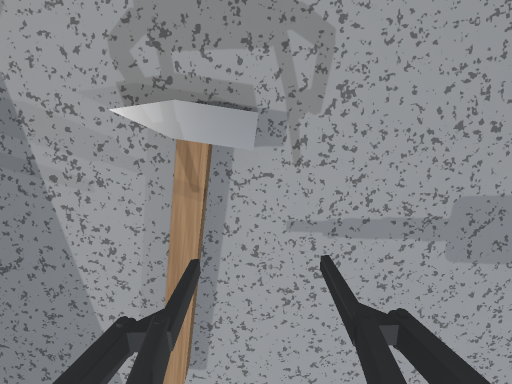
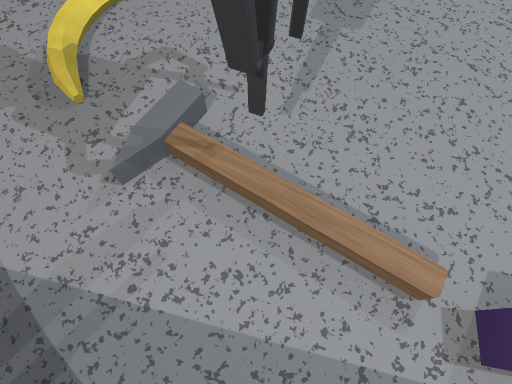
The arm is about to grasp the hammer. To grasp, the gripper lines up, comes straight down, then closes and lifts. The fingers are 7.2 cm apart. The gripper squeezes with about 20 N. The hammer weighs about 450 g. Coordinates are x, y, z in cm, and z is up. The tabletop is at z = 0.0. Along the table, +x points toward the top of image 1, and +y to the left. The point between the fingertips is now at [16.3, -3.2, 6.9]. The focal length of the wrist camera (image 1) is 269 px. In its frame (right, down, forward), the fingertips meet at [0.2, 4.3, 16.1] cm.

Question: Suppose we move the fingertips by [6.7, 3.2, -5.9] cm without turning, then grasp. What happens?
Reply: It's held firmly, and lifts cleanly.

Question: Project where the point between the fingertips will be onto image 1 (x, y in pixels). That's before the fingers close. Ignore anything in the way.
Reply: [216, 143]

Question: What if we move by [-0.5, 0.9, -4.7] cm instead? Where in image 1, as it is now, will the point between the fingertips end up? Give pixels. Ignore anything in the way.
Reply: [247, 238]

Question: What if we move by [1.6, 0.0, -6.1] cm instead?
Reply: [258, 206]

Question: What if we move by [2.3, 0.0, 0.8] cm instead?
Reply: [260, 234]

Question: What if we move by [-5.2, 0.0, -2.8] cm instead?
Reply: [259, 306]
